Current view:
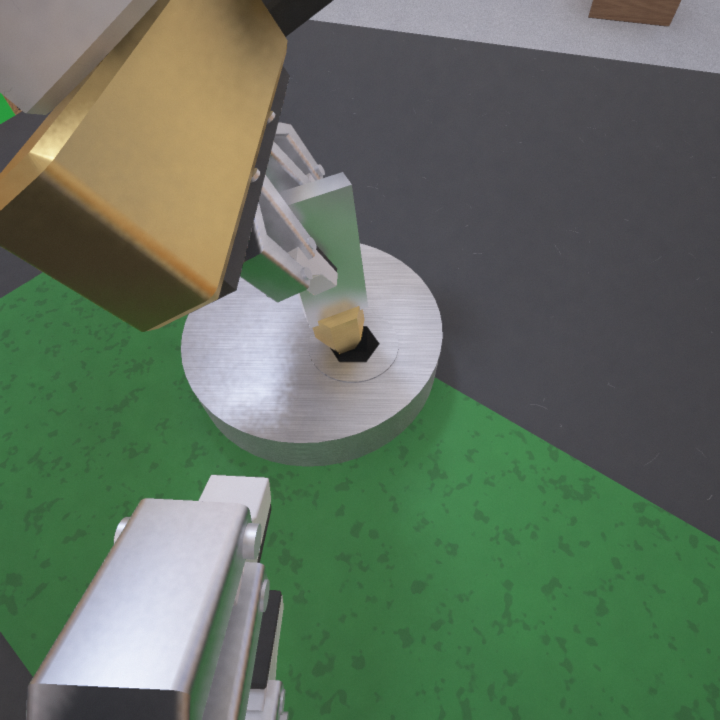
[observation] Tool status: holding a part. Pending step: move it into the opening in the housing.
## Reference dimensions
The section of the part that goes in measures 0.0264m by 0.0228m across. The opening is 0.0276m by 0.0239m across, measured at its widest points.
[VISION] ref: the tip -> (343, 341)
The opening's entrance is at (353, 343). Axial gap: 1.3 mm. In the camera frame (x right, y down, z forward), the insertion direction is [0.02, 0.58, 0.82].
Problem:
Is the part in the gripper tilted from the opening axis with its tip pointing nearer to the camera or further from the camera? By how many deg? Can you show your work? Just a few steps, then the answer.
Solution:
Tip at (343, 341)
50 mm back along its center line: (326, 268)
If it were straight, that would be at (337, 269)
The difference has a component of 2.5 px further from the camera
At about 1.63 px/mm, that's 2.5 / 1.63 = 1.5 mm
Its rear end leans asin(1.5 / 50) = 2° that way, so its tip points nearer to the camera
Answer: nearer, 2°
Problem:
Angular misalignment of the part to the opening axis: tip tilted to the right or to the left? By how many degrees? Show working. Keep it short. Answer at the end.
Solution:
Tip at (343, 341)
50 mm back along its center line: (326, 268)
If it were straight, that would be at (337, 269)
The difference has a component of 10.5 px to the left
At about 2.35 px/mm, that's 10.5 / 2.35 = 4.5 mm
Its rear end leans asin(4.5 / 50) = 5° that way, so its tip points to the right
Answer: right, 5°
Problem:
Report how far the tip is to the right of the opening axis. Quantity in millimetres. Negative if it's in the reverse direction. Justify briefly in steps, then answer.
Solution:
Tip at (343, 341), opening at (353, 343)
Gap along the axis ≈ 1.3 mm
Pushed straight in, it lands at (343, 343)
Its miss has a component of 10.1 px to the left
Scale that way ≈ 1.92 px/mm
Offset = 10.1 / 1.92 = 5.3 mm
Answer: -5.3
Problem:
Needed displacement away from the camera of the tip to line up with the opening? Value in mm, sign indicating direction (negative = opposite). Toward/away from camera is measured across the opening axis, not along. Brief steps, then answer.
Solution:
Tip at (343, 341), opening at (353, 343)
Gap along the axis ≈ 1.3 mm
Pushed straight in, it lands at (343, 343)
Its miss has a component of 1.0 px further from the camera
Scale that way ≈ 1.53 px/mm
Offset = 1.0 / 1.53 = 0.7 mm
Answer: -0.7
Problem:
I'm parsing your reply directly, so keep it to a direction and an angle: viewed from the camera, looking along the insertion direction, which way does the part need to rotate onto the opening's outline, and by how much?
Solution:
clockwise 23°
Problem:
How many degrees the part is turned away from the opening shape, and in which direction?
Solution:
23° counterclockwise
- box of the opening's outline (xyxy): [328, 325, 378, 362]
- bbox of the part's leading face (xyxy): [329, 330, 356, 353]
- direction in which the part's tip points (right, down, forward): [0.11, 0.59, 0.80]
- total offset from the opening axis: 5.3 mm
